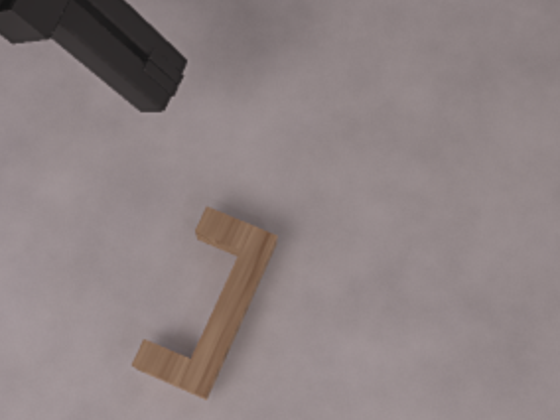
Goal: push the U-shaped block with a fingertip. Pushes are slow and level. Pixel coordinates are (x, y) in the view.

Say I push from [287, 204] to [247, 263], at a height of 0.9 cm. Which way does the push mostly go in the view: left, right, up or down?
down

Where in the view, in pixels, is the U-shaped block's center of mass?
[216, 306]

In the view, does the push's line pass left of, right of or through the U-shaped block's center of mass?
Through it

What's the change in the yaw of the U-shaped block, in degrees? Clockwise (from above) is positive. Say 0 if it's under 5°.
0
